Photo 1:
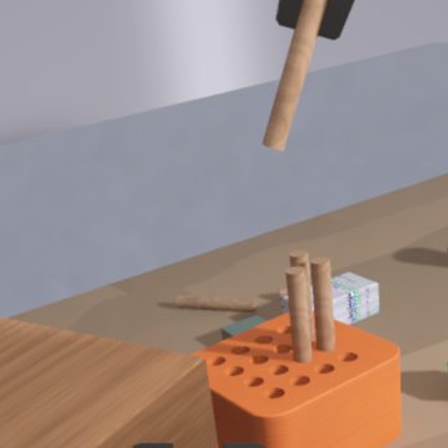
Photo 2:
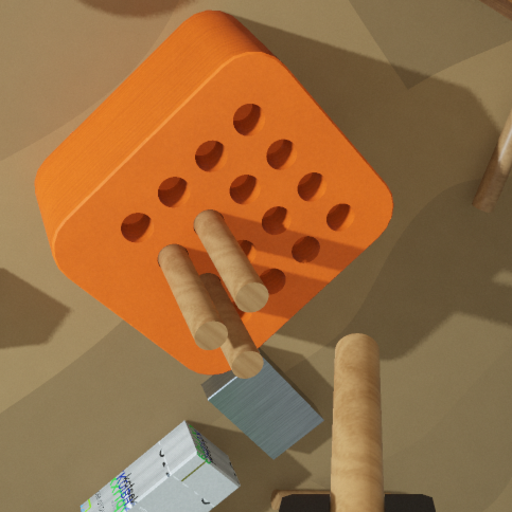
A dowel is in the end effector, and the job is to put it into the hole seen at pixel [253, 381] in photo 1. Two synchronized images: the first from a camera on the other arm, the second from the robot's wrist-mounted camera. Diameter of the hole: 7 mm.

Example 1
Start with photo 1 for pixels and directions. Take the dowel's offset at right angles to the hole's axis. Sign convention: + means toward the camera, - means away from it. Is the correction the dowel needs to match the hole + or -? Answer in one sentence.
The correction is -.
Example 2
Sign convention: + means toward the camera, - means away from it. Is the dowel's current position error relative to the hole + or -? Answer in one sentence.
The error is +.
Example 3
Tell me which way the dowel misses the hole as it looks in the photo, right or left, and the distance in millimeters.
Right, 13.5 millimeters
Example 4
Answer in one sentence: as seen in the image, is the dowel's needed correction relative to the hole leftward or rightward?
Its needed correction is leftward.
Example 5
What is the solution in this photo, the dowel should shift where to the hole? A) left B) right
A
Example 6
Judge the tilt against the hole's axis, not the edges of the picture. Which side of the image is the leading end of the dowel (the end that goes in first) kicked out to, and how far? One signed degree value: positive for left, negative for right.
22°
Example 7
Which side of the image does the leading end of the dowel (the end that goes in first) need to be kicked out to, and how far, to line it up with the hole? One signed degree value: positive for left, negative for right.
-22°
